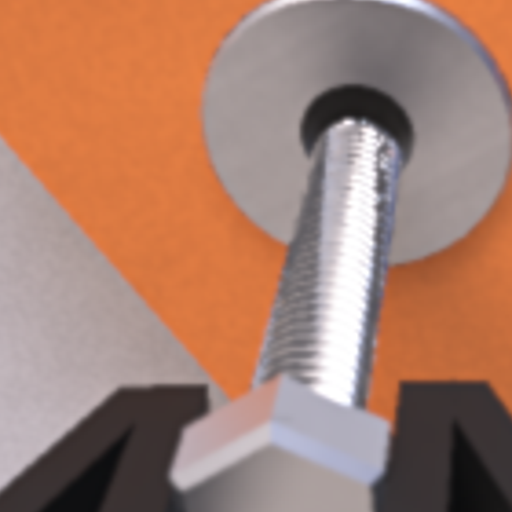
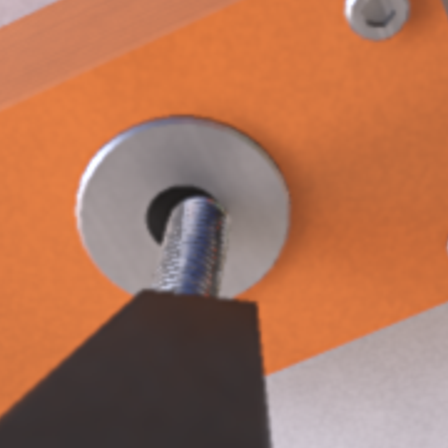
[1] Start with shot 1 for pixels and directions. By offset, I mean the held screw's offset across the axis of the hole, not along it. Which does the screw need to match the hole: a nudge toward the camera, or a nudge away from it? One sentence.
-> It needs a nudge toward the camera.
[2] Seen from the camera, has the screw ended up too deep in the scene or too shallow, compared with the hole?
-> Too deep
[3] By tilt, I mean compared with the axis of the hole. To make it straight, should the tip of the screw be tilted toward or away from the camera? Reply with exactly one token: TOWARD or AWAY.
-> TOWARD
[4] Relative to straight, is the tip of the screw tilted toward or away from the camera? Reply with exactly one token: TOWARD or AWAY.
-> AWAY
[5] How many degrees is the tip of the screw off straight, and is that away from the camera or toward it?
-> 6°, away from the camera
